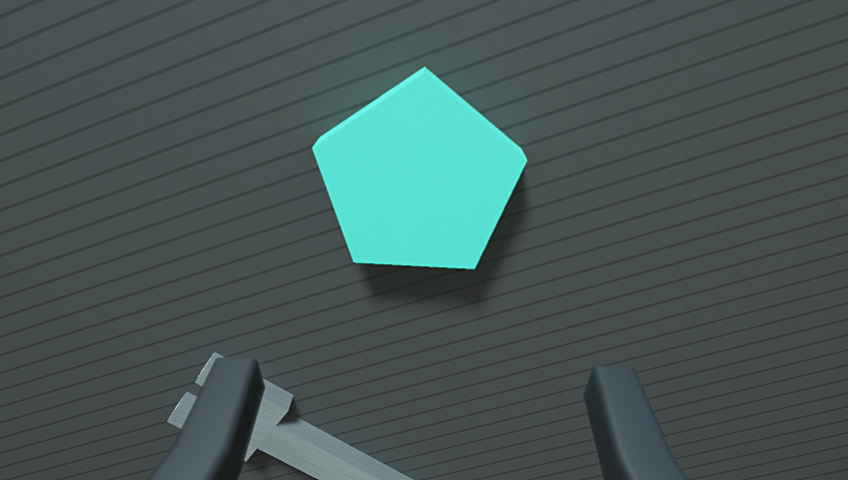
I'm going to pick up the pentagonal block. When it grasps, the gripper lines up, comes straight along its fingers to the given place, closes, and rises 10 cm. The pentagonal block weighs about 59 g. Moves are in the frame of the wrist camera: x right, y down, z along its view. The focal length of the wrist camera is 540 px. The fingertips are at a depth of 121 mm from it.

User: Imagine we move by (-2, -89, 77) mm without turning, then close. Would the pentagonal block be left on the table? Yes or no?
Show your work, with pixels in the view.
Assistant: Open fingertips: (320, 78) and (519, 83)
Their height above the table: 8 mm
Way in: clear.
The fingers overlap it by 9 mm from their tips.
They meet a corner or a slope.
That's too steep for friction to hold.
Answer: Yes

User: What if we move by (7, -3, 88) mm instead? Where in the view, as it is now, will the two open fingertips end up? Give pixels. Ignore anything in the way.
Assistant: (347, 311) and (536, 315)

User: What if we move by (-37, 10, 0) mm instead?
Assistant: (97, 417) and (422, 425)
